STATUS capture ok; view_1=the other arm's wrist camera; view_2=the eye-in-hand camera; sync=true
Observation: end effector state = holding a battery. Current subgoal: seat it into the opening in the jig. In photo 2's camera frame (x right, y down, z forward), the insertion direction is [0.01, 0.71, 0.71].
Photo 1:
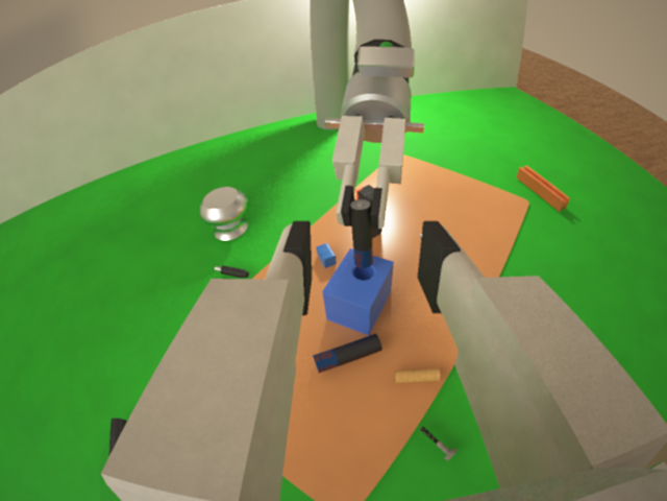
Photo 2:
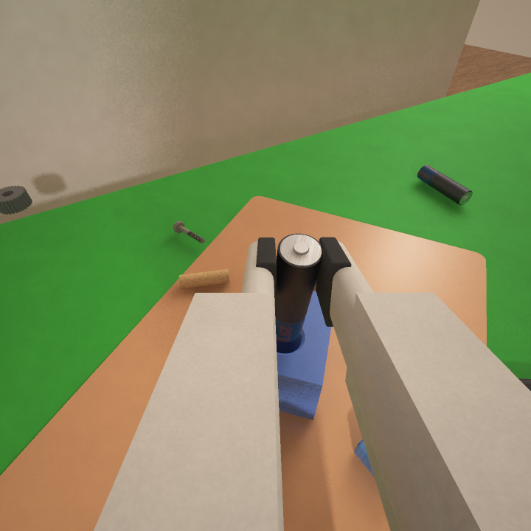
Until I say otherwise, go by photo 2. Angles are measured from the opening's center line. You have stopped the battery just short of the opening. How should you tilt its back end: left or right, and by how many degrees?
Left, 4°
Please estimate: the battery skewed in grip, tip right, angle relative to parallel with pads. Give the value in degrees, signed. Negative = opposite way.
-3
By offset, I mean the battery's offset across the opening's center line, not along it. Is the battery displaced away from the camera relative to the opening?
No
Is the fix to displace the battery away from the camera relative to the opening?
Yes
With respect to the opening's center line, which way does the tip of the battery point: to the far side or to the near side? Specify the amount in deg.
Far side, 6 degrees
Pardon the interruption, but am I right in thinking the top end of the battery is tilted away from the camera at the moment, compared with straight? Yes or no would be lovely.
No
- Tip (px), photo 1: [363, 262]
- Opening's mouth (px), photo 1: [363, 271]
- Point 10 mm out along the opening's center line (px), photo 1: [363, 264]
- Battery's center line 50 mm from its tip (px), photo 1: [361, 219]
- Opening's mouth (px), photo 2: [284, 336]
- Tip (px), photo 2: [285, 327]
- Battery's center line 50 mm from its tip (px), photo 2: [296, 272]
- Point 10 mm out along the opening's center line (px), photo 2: [285, 326]
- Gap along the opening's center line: 11.4 mm
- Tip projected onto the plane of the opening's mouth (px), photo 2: [284, 338]
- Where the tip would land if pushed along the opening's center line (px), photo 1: [363, 270]
